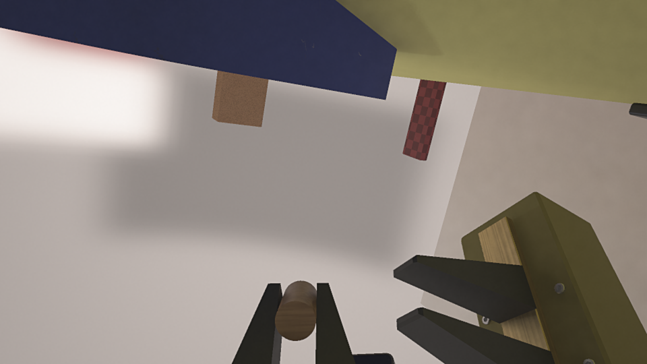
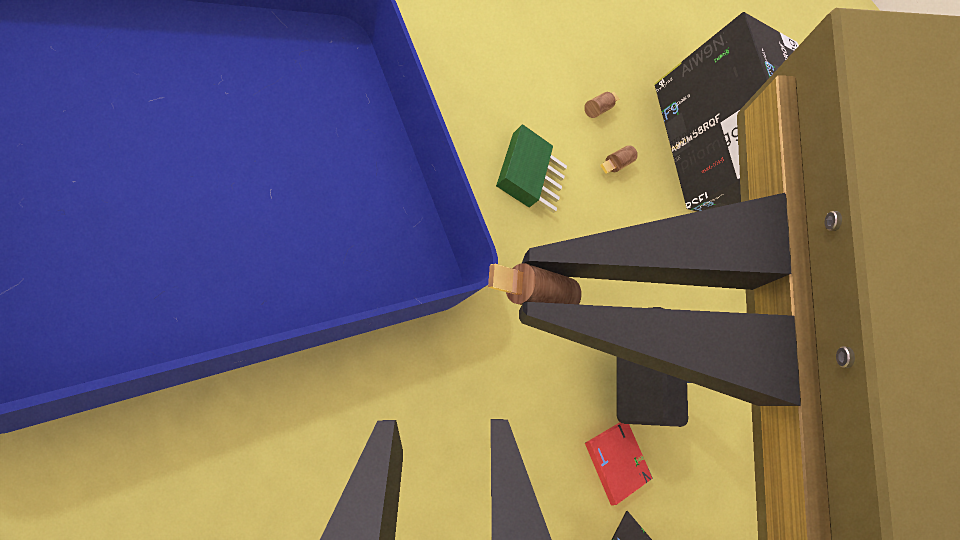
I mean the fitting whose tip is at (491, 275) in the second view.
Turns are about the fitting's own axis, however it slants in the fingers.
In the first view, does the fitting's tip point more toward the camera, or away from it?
away
